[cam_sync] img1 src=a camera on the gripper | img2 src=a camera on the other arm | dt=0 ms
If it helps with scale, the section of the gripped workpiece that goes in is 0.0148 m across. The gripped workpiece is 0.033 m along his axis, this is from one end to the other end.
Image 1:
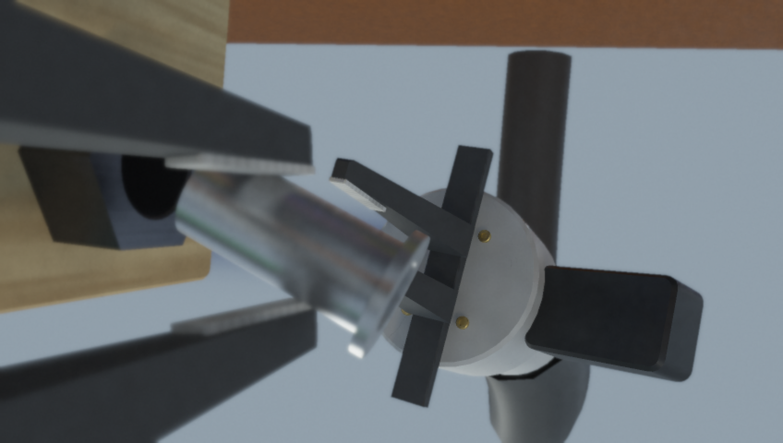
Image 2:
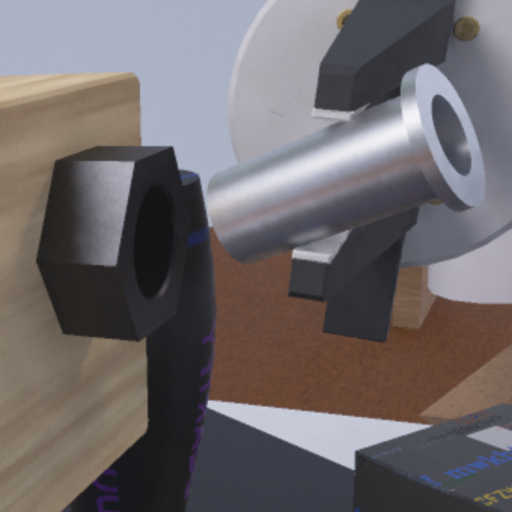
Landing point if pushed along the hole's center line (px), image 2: [164, 215]
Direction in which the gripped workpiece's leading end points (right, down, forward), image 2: [-0.70, 0.26, 0.66]
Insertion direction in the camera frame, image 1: [-0.95, -0.09, 0.31]
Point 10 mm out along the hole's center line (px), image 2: [219, 245]
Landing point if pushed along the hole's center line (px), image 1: [144, 184]
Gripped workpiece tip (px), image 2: [235, 218]
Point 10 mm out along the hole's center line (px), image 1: [213, 167]
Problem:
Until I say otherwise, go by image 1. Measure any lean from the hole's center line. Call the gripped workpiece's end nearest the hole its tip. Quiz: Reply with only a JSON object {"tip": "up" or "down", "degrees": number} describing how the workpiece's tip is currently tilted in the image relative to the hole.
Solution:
{"tip": "up", "degrees": 23}
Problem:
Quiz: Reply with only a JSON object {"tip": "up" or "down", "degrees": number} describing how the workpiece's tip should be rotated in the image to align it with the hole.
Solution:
{"tip": "down", "degrees": 23}
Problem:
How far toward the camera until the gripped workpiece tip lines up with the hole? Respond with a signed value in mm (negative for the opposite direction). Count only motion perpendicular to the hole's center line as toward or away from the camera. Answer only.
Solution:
-3.4
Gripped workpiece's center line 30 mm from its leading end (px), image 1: [376, 286]
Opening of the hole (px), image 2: [156, 242]
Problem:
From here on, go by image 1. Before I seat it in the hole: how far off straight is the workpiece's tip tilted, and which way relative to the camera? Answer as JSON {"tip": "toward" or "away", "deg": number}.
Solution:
{"tip": "toward", "deg": 8}
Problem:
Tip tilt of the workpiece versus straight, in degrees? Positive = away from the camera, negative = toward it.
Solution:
-8°
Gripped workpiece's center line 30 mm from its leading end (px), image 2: [427, 144]
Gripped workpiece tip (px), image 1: [206, 190]
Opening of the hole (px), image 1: [159, 163]
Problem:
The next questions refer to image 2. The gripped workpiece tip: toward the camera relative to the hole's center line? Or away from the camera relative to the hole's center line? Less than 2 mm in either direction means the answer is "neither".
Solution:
Away
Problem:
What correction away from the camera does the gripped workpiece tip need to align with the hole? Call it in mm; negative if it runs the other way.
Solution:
-2.6
